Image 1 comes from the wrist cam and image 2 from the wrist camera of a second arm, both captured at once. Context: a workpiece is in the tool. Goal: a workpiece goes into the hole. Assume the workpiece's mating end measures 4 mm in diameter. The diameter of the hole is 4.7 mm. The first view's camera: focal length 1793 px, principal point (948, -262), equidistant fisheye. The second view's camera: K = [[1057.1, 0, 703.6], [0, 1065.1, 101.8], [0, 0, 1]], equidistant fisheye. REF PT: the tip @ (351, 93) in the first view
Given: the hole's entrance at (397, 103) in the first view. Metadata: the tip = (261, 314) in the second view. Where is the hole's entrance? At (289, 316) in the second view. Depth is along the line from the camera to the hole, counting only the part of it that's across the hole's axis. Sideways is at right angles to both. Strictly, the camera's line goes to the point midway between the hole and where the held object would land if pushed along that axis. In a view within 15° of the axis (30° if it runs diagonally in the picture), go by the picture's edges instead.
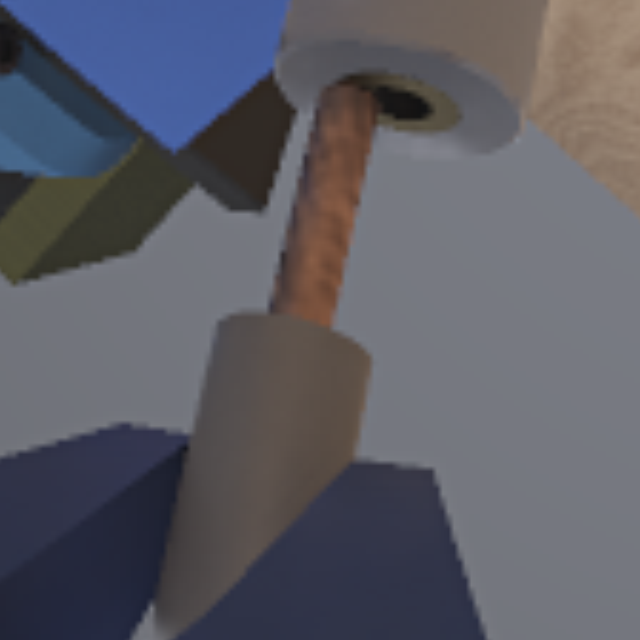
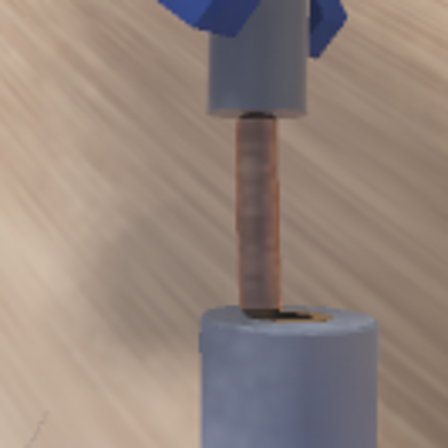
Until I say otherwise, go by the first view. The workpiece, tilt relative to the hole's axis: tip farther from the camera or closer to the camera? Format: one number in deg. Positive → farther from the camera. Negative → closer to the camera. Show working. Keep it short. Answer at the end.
If it were straight, the workpiece would be seen about 65° from end-on
It's seen about 60° from end-on
Its rear end leans 65 - 60 = 5° closer to the camera, so its tip points farther from the camera
Answer: 5

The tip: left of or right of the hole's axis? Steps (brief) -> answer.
Tip at (351, 93), hole at (397, 103)
Gap along the axis ≈ 0.3 mm
Pushed straight in, it lands at (352, 89)
Its miss has a component of 47.2 px left
Scale that way ≈ 15.52 px/mm
Offset = 47.2 / 15.52 = 3.0 mm
Answer: left

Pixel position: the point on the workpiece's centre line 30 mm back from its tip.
(255, 537)

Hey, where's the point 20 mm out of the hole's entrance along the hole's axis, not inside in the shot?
(339, 397)

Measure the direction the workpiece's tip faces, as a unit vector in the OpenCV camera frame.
[0.01, -0.72, 0.69]

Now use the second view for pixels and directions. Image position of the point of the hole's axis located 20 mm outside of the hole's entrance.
(297, 97)

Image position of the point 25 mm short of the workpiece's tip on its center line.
(258, 37)

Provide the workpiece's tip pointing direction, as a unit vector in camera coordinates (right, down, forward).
[0.04, 0.99, -0.12]

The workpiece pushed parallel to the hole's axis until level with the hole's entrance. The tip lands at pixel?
(261, 317)
